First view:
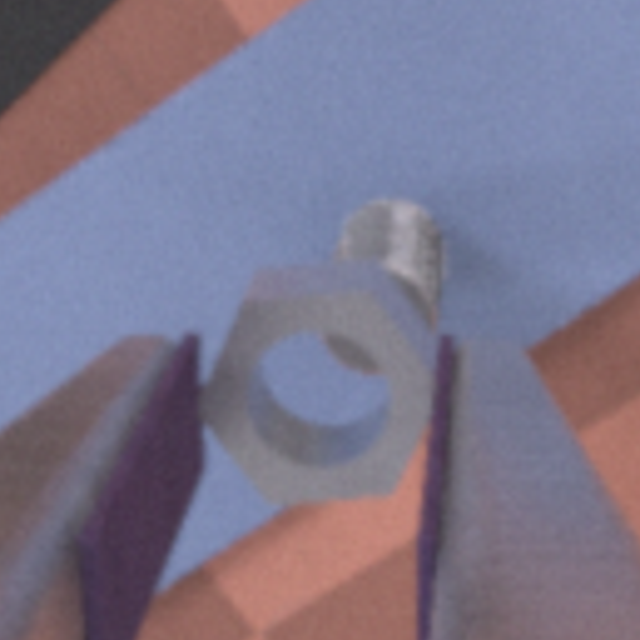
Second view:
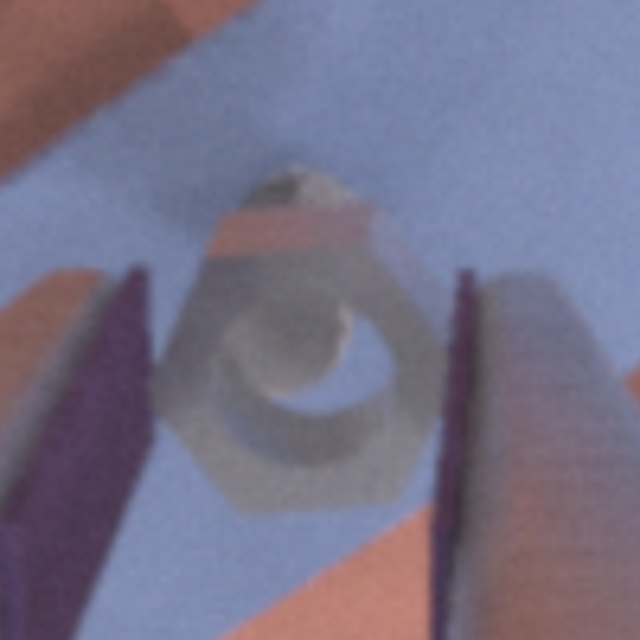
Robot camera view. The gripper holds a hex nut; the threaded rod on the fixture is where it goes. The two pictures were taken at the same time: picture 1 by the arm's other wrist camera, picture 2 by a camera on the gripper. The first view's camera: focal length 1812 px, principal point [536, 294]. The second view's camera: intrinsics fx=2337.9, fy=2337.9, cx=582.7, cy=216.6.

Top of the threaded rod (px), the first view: [375, 320]
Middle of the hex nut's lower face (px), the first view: [329, 361]
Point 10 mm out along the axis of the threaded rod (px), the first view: [367, 355]
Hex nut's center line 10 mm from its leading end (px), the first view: [318, 399]
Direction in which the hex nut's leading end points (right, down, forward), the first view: [-0.01, -0.30, 0.95]
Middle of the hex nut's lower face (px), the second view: [316, 331]
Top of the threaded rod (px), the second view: [272, 327]
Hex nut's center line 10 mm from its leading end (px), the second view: [302, 381]
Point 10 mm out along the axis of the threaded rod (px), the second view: [257, 374]
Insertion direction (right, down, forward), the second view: [-0.02, -0.29, 0.96]
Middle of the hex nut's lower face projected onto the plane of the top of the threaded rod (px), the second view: [323, 303]
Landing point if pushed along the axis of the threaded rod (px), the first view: [335, 339]

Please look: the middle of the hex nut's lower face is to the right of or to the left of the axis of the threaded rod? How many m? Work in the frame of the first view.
0.0033 m left

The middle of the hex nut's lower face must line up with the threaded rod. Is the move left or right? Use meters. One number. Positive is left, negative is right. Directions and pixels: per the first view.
-0.0033

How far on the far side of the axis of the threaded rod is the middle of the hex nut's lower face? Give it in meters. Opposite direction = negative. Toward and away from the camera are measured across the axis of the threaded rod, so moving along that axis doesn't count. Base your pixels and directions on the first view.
0.0029
